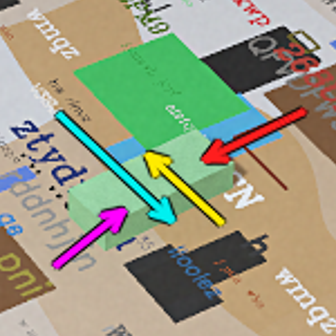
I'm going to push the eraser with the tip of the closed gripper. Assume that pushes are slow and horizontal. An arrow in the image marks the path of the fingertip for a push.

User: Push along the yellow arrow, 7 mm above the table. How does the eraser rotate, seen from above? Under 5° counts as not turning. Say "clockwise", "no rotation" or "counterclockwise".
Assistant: counterclockwise
